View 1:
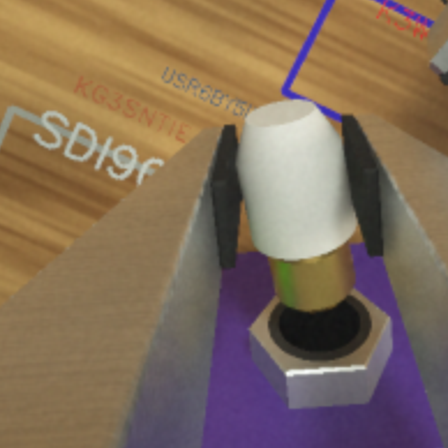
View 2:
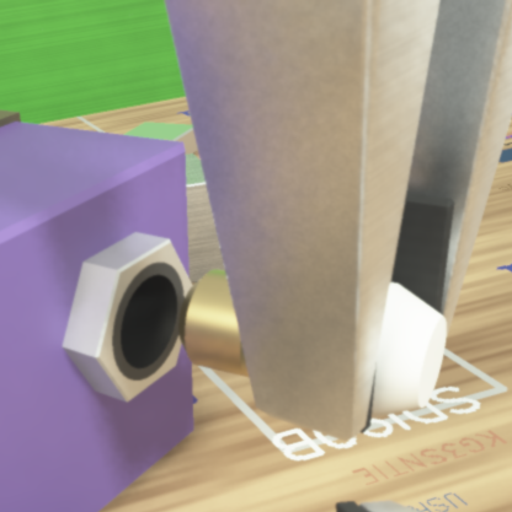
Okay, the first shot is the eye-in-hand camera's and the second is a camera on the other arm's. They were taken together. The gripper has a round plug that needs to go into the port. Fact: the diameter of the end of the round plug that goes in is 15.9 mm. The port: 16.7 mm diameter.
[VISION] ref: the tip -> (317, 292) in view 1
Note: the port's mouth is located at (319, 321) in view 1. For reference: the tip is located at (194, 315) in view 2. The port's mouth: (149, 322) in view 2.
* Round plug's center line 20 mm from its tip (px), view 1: (297, 198)
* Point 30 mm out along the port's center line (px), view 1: (307, 183)
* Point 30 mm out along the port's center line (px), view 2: (311, 367)
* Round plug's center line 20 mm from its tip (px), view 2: (313, 338)
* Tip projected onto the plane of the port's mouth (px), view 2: (148, 303)
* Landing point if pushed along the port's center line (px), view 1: (320, 334)

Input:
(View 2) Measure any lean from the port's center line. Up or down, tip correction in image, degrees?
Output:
Up 3°

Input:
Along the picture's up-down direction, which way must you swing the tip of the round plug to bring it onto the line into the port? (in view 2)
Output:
Upward

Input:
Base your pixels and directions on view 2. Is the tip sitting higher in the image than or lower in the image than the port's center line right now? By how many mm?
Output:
3.1 mm higher

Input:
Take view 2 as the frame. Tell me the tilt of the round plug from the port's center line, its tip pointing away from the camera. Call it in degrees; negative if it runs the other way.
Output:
-5

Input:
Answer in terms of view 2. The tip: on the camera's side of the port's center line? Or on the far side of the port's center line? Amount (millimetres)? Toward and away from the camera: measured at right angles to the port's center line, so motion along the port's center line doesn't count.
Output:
1.9 mm to the camera's side

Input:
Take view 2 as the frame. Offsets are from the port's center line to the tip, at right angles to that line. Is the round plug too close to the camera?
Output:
Yes.
